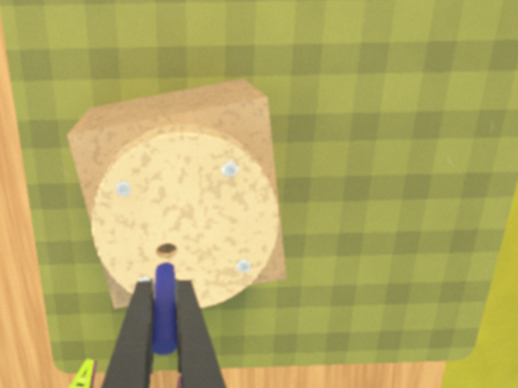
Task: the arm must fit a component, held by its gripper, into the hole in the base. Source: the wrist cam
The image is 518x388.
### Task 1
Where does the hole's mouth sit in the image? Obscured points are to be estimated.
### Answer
(166, 250)
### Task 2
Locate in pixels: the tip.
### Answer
(165, 268)
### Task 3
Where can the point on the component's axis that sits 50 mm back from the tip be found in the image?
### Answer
(164, 339)
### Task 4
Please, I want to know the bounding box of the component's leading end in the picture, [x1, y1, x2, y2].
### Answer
[155, 262, 175, 275]
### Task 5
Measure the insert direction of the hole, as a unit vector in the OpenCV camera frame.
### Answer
[-0.03, -0.43, 0.90]
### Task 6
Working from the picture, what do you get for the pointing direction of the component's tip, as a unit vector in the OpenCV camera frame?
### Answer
[-0.03, -0.44, 0.90]
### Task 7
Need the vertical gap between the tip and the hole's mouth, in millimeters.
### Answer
6.2 mm
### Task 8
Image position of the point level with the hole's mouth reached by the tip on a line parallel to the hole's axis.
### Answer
(165, 262)
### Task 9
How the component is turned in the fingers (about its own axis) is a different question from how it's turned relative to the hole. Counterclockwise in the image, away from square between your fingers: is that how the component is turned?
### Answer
Yes
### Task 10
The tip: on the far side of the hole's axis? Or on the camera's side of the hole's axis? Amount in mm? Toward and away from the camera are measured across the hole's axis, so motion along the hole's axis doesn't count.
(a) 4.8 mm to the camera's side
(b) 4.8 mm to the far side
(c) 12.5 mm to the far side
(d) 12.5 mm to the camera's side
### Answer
b
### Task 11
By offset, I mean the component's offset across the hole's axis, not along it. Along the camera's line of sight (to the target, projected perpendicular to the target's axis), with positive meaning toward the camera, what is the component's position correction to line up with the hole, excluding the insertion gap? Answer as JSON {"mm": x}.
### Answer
{"mm": 4.8}
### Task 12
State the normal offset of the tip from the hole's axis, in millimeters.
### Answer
4.8 mm
